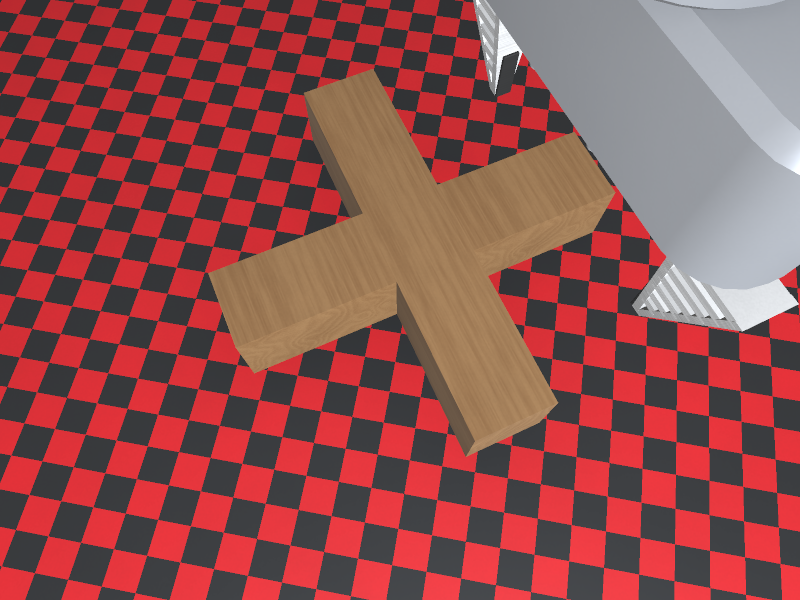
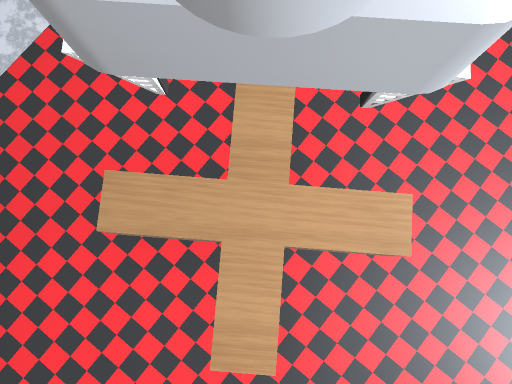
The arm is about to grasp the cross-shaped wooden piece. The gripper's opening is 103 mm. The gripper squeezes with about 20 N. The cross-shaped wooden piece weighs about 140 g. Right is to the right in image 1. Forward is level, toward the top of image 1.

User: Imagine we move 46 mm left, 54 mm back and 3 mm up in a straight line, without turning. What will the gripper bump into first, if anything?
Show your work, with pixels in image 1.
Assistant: Path of the gripper's tip: (565, 189) to (453, 313)
Height above the table: 14 mm to 18 mm
After 50 mm, a finger hits the cross-shaped wooden piece at (405, 130).
Answer: The cross-shaped wooden piece
